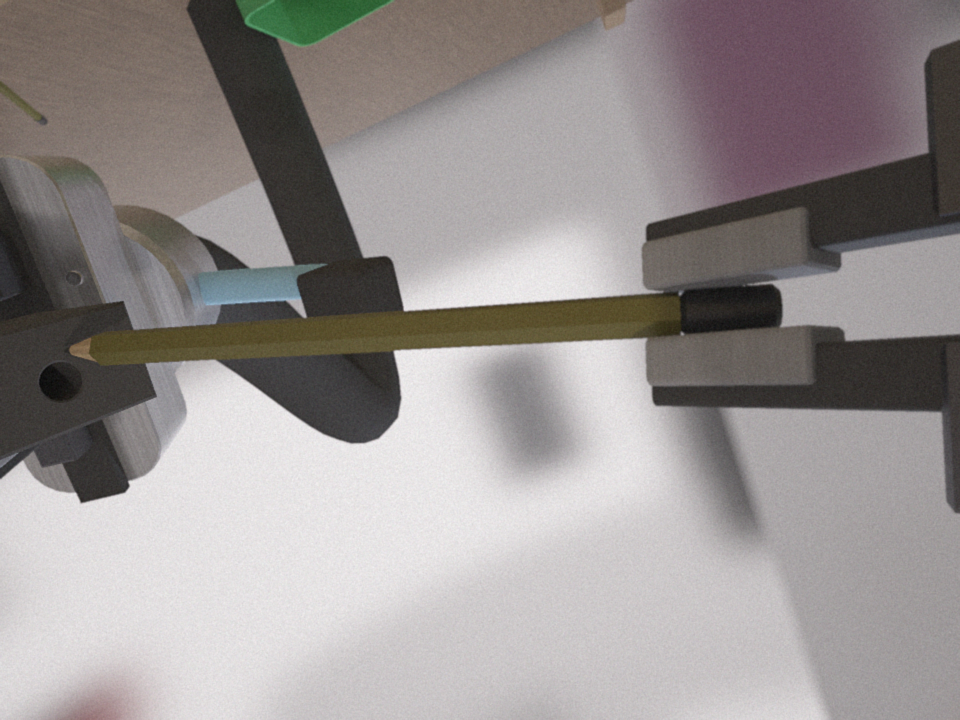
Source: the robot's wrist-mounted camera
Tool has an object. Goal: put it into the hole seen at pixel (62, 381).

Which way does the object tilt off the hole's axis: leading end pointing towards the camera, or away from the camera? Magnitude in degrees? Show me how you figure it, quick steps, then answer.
Leading end at (64, 350)
50 mm back along its center line: (248, 339)
If it were straight, that would be at (195, 342)
The difference has a component of 57.4 px away from the camera
At about 4.51 px/mm, that's 57.4 / 4.51 = 12.7 mm
Its tail end leans asin(12.7 / 50) = 15° that way, so its leading end points towards the camera
Final answer: Towards, 15 degrees
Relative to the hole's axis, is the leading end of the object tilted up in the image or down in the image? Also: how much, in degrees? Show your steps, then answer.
Leading end at (64, 350)
50 mm back along its center line: (248, 339)
If it were straight, that would be at (195, 342)
The difference has a component of 2.6 px up in the image
At about 5.1 px/mm, that's 2.6 / 5.1 = 0.5 mm
Its tail end leans asin(0.5 / 50) = 1° that way, so its leading end points down in the image
Final answer: Down, 1 degree
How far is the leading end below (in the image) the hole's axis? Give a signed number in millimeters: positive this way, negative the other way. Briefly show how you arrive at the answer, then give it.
Leading end at (64, 350), hole at (62, 381)
Gap along the axis ≈ 2.0 mm
Pushed straight in, it lands at (60, 351)
Its miss has a component of 30.3 px up in the image
Scale that way ≈ 4.32 px/mm
Offset = 30.3 / 4.32 = 7.0 mm
Final answer: -7.0
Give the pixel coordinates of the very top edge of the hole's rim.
(61, 361)
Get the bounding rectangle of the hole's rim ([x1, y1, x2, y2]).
[39, 361, 83, 400]
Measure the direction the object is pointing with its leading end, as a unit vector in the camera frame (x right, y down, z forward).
[-0.95, 0.04, 0.30]
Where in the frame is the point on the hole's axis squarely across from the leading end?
(66, 381)
